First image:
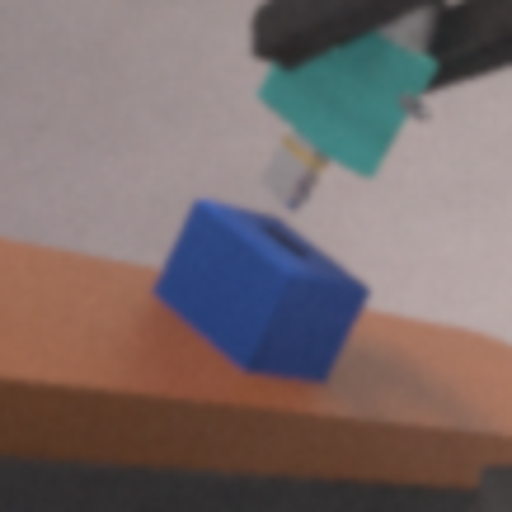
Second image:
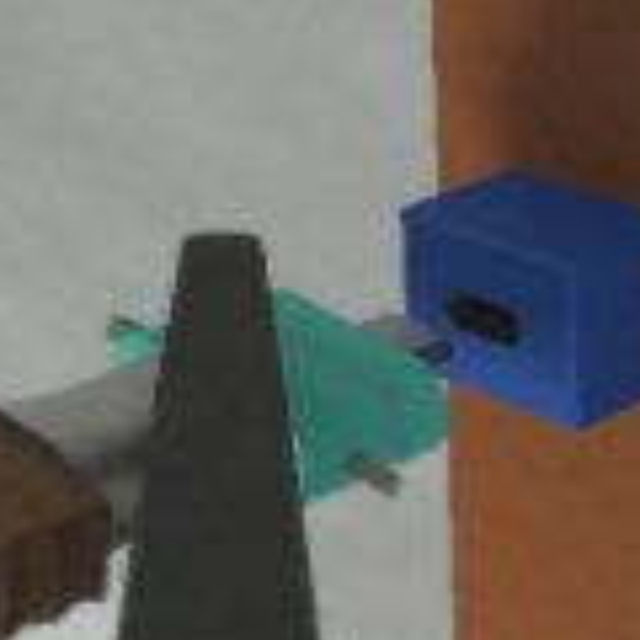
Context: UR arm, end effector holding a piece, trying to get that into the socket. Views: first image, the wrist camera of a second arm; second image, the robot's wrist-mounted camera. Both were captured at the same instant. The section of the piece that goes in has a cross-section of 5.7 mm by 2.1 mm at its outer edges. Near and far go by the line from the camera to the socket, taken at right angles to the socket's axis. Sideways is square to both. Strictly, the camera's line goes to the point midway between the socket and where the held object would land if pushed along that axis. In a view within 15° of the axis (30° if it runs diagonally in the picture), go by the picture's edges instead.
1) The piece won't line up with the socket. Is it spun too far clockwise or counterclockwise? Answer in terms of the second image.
It's spun 7° too far clockwise.
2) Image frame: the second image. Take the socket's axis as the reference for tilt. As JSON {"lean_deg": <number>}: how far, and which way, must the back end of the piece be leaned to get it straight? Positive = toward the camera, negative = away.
{"lean_deg": -3}
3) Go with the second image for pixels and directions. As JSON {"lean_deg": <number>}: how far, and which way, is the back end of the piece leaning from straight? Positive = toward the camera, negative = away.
{"lean_deg": 3}
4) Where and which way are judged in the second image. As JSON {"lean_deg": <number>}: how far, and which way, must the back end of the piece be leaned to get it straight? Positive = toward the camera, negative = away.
{"lean_deg": -3}
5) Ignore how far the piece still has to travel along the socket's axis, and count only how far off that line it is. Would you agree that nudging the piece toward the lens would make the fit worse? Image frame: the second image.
No
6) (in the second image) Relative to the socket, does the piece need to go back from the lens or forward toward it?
Forward toward the lens, 2.2 mm.
